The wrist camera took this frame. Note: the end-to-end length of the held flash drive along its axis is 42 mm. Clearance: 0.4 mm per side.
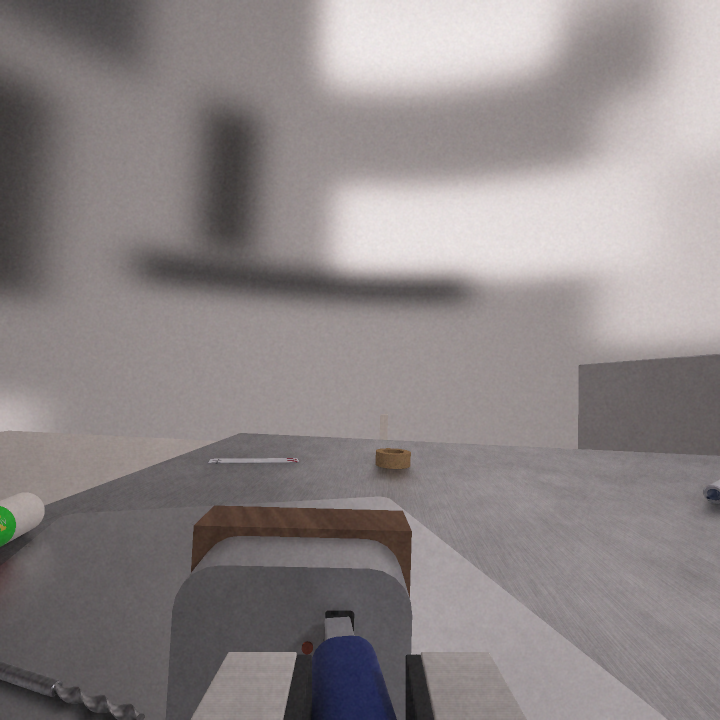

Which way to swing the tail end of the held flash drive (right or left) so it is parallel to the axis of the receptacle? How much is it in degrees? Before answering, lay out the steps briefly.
Tip at (337, 655)
10 mm back along its center line: (342, 692)
If it were straight, that would be at (336, 702)
The difference has a component of 6.3 px right
At about 6.81 px/mm, that's 6.3 / 6.81 = 0.9 mm
Its tail end leans asin(0.9 / 10) = 5° that way, so its tip points left
Answer: left, 5°
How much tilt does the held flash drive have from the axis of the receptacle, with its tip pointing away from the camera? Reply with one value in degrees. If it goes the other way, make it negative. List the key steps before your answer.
If it were straight, the held flash drive would be seen about 34° from end-on
It's seen about 26° from end-on
Its tail end leans 34 - 26 = 8° toward the camera, so its tip points away from the camera
Answer: 8
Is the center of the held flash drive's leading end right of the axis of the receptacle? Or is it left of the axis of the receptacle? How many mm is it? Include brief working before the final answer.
Tip at (337, 655), receptacle at (338, 647)
Gap along the axis ≈ 2.2 mm
Pushed straight in, it lands at (337, 646)
Its miss has a component of 0.8 px left
Scale that way ≈ 5.64 px/mm
Offset = 0.8 / 5.64 = 0.1 mm
Answer: left, 0.1 mm
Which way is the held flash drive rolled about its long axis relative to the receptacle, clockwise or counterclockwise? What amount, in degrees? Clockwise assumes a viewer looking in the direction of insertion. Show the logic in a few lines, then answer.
Across its tip, its midline runs from (324, 656) to (350, 654)
Matched to the receptacle, that would run from (324, 655) to (350, 654)
So it's rolled about 2° counterclockwise
Answer: counterclockwise, 2°
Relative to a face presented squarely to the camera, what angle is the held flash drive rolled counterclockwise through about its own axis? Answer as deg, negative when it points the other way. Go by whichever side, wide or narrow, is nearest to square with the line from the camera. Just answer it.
-9
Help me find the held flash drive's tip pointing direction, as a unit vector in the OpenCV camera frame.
[-0.13, 0.19, 0.97]
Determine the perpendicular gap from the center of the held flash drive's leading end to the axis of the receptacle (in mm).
0.2 mm
